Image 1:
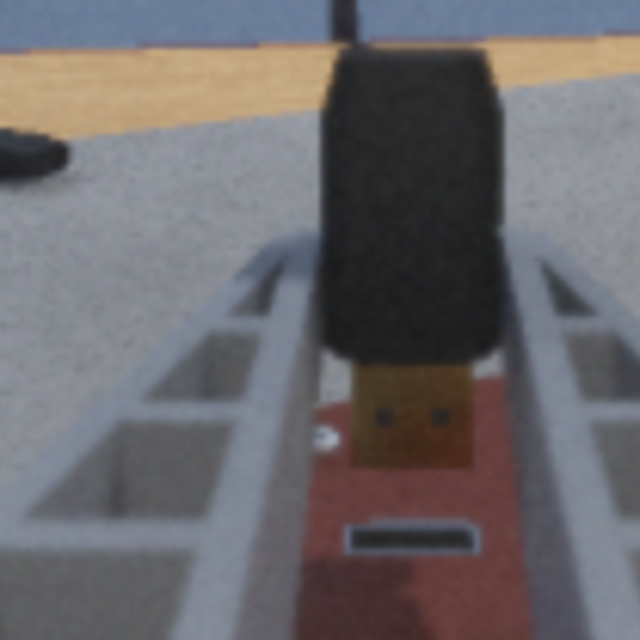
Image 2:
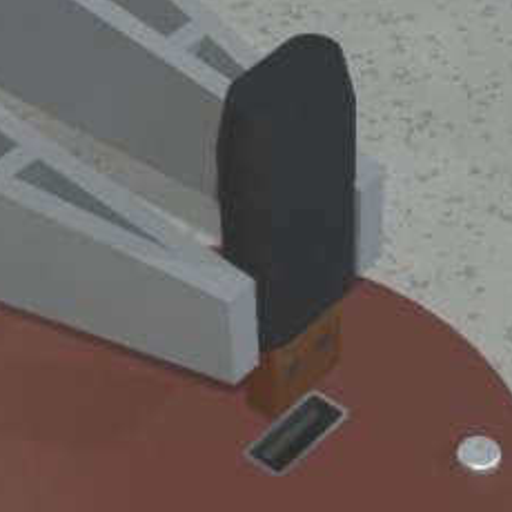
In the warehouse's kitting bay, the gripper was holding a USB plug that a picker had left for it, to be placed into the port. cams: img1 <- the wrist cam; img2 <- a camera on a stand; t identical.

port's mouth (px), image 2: (296, 433)
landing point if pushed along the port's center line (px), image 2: (295, 433)
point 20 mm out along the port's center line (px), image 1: (411, 359)
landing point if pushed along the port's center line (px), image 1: (412, 539)
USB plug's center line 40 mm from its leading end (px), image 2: (285, 93)
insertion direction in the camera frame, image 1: [0.00, 0.97, 0.24]
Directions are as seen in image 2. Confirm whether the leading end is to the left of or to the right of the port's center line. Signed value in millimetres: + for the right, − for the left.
0
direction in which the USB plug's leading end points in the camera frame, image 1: [0.00, 0.97, 0.24]
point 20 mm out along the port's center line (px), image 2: (293, 311)
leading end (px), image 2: (293, 380)
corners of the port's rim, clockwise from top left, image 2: (247, 453), (313, 393), (344, 413), (278, 473)
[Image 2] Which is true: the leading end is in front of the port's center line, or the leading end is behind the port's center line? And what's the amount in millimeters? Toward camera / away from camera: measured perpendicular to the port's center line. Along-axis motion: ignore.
0 mm
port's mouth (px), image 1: (411, 539)
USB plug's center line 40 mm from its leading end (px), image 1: (412, 75)
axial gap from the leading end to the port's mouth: 9 mm
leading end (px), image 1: (412, 459)
